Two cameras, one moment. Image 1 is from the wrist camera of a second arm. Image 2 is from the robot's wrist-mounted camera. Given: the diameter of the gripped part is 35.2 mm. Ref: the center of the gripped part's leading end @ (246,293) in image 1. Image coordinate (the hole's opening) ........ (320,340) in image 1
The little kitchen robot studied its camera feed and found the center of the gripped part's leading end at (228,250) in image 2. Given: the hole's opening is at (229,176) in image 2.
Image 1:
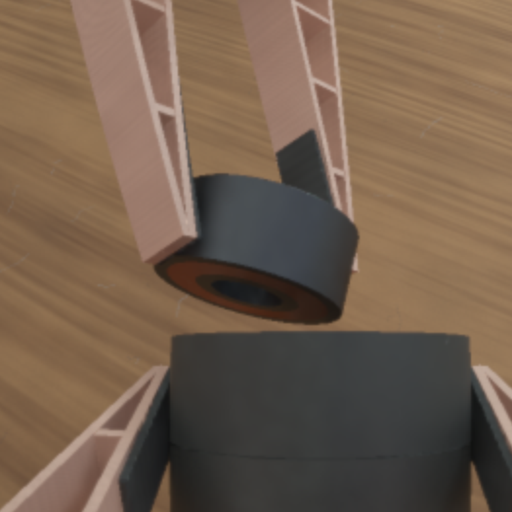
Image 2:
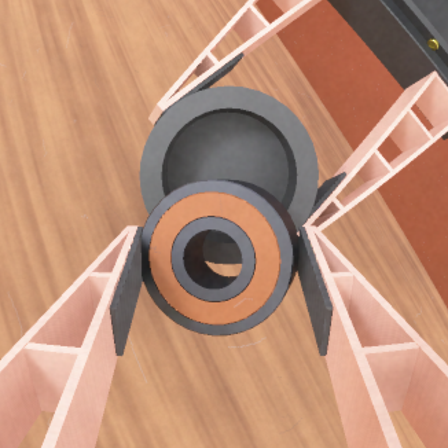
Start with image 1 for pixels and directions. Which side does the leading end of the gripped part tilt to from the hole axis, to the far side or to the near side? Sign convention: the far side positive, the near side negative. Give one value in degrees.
-8

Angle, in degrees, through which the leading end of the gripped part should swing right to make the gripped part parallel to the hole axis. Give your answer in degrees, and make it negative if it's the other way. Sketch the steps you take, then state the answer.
Leading end at (246,293)
10 mm back along its center line: (260,243)
If it were straight, that would be at (247,239)
The difference has a component of 12.4 px right
At about 5.44 px/mm, that's 12.4 / 5.44 = 2.3 mm
Its back end leans asin(2.3 / 10) = 13° that way, so its leading end points left
Answer: 13

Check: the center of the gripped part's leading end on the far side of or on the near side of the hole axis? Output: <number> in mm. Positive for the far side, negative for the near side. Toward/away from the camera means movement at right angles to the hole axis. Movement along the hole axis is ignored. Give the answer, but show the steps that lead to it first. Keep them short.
Leading end at (246,293), hole at (320,340)
Gap along the axis ≈ 9.0 mm
Pushed straight in, it lands at (245,343)
Its miss has a component of 3.6 px to the far side
Scale that way ≈ 0.28 px/mm
Offset = 3.6 / 0.28 = 12.9 mm
Answer: 12.9
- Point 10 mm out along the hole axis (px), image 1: (320,279)
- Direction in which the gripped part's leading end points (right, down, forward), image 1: [-0.22, 0.90, -0.38]
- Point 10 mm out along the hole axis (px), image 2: (230,178)
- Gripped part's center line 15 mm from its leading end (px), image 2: (212,259)
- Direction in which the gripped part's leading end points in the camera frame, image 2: [0.25, 0.12, 0.96]
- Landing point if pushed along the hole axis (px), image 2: (227,243)
